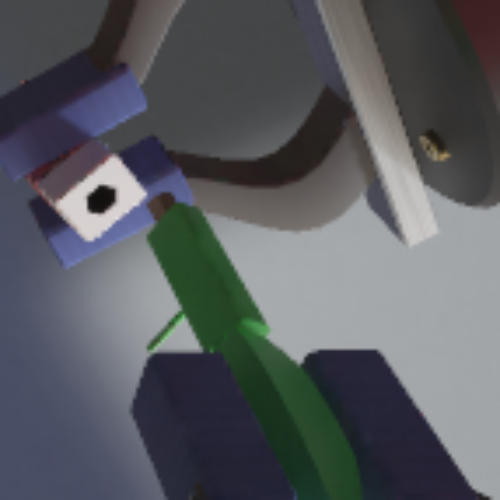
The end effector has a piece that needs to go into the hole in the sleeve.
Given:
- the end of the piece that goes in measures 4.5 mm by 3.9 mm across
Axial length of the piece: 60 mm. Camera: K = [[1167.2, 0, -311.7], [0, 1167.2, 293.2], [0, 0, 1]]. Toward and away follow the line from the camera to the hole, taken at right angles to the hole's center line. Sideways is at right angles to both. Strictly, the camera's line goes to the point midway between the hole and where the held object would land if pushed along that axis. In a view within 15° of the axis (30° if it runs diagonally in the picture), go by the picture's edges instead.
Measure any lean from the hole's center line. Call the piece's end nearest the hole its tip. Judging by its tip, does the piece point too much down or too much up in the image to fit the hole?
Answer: up
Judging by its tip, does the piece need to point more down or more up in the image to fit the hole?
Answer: down
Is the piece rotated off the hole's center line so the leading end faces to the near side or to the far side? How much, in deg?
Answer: 1° to the far side
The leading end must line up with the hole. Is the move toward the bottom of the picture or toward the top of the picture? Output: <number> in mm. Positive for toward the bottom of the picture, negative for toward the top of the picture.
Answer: 5.6
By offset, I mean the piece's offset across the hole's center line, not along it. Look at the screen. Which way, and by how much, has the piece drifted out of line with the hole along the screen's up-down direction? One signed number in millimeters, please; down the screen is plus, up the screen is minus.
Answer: -5.6 mm
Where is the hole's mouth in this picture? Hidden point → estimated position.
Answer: (101, 199)
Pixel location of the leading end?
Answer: (161, 202)
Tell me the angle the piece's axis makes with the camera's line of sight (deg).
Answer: 41
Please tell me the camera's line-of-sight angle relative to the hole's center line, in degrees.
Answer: 39
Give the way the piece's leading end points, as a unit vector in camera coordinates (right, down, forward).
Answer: [0.00, -0.64, 0.77]
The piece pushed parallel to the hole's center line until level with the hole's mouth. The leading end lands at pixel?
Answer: (131, 176)
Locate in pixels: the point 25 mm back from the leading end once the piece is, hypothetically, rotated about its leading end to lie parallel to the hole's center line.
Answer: (257, 285)
